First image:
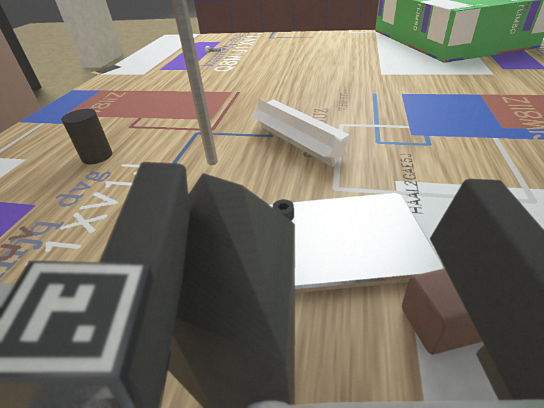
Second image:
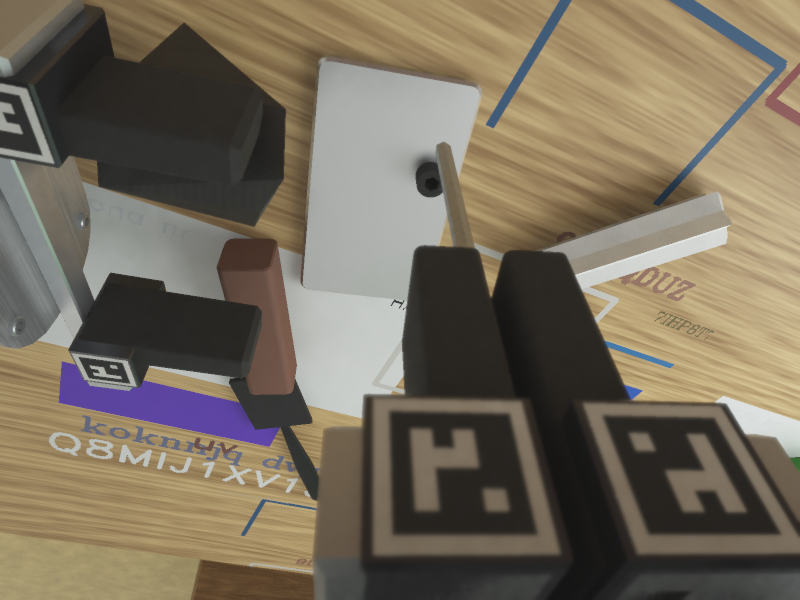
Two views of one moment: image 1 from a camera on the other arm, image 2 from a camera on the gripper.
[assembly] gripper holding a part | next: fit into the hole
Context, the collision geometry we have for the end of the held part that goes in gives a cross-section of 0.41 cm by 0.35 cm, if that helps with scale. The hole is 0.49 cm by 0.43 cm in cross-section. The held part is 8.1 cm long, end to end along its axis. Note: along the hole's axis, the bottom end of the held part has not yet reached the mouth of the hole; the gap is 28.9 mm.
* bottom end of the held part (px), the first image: [212, 163]
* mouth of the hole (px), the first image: [283, 206]
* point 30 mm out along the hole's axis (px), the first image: [279, 147]
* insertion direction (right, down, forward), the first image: [0.07, 0.77, 0.63]
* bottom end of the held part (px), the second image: [442, 148]
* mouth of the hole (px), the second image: [431, 184]
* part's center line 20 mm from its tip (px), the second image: [451, 189]
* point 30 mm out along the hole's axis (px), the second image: [440, 238]
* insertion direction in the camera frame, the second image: [-0.04, -0.67, 0.74]
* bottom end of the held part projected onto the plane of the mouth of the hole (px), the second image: [433, 103]
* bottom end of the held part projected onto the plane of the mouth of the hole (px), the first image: [224, 219]

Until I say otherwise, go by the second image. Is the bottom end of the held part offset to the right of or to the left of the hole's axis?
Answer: right

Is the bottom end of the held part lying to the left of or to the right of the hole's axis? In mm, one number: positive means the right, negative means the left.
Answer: 5.0

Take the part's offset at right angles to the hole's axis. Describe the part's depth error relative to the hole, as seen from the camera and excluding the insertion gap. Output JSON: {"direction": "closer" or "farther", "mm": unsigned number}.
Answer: {"direction": "closer", "mm": 26.1}
